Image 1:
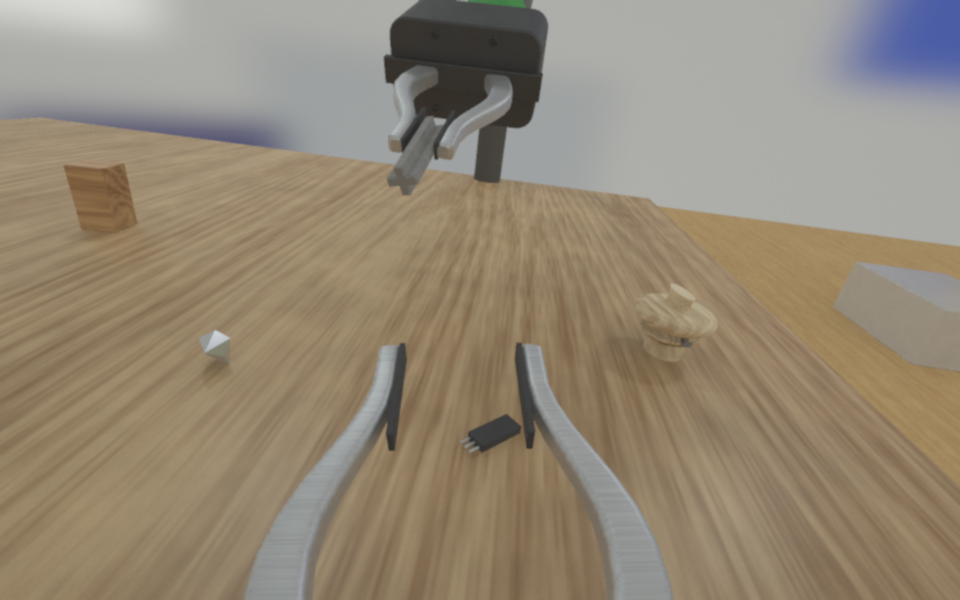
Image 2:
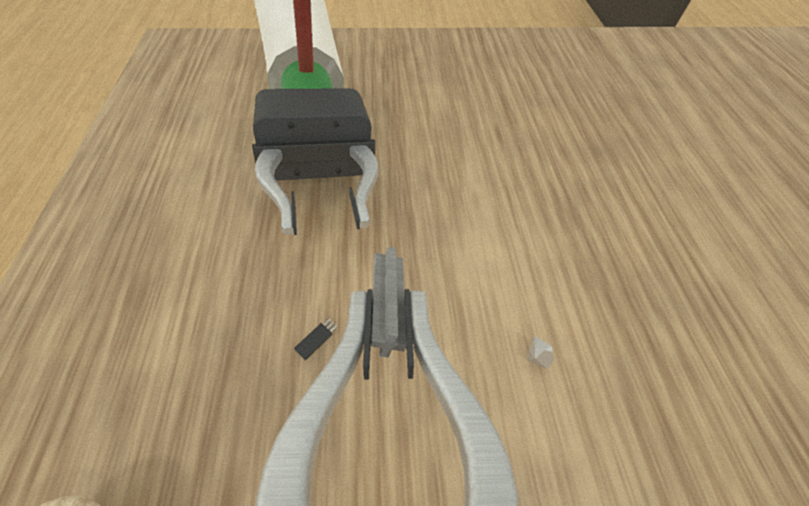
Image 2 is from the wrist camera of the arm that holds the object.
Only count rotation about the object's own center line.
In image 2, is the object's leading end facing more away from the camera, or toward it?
Away
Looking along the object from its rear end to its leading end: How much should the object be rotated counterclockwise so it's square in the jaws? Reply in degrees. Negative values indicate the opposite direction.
14
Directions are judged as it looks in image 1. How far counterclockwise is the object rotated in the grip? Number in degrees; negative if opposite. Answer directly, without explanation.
14
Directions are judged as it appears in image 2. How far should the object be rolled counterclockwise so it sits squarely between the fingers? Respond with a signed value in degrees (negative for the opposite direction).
14
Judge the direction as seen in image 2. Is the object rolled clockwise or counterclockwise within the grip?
Clockwise
